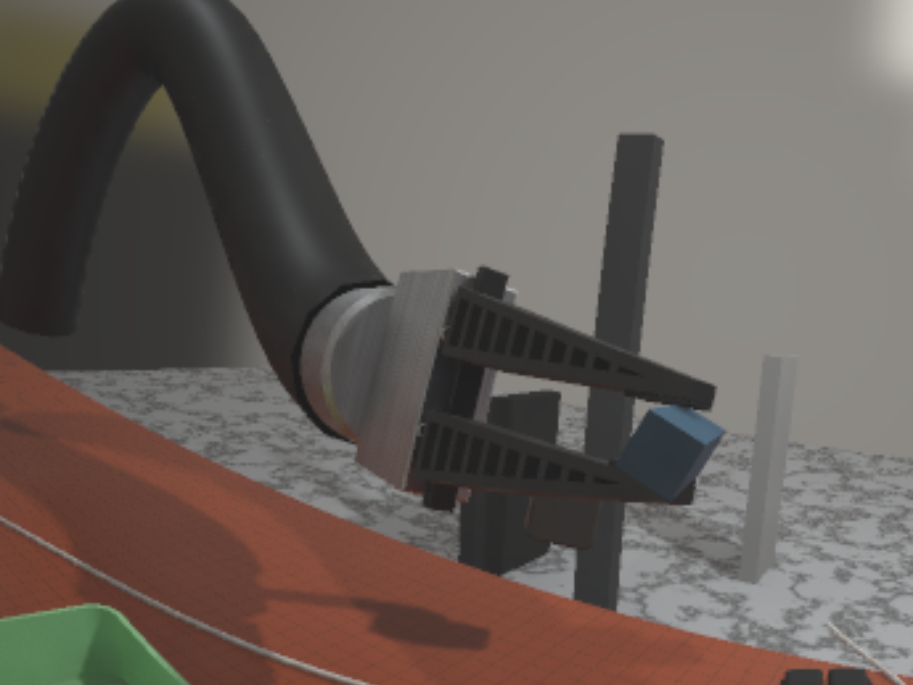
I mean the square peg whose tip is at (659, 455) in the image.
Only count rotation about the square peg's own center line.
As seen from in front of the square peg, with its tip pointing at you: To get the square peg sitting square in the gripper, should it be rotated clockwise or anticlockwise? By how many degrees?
20 degrees anticlockwise
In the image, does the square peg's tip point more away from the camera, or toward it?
toward
